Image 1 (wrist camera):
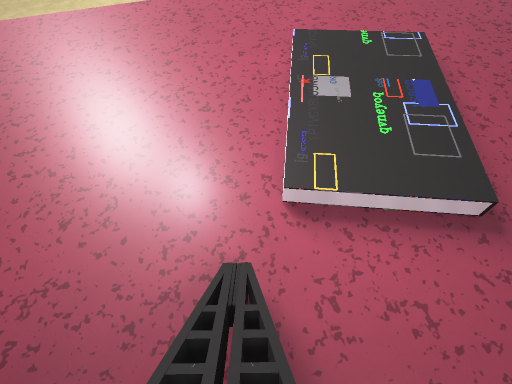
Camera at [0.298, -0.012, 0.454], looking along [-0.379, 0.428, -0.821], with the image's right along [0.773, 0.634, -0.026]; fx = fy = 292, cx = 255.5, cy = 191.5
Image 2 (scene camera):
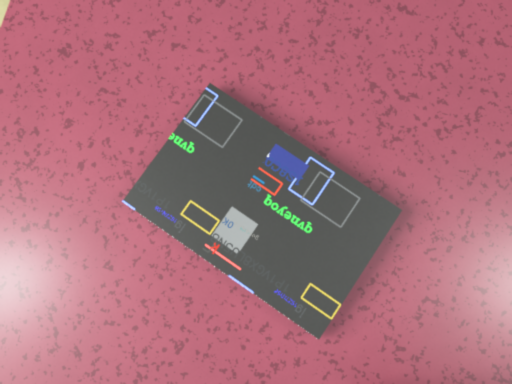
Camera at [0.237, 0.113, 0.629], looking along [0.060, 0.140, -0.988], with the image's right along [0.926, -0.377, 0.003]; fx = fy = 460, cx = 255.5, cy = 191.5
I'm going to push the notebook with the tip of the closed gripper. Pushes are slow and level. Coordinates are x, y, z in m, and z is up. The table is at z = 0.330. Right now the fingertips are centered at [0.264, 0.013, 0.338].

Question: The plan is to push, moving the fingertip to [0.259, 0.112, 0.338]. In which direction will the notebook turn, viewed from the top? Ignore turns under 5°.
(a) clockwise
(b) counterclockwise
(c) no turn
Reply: c

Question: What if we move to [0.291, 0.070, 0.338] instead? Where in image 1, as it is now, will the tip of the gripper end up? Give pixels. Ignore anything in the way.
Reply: [363, 212]

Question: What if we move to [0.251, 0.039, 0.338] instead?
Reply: [254, 211]
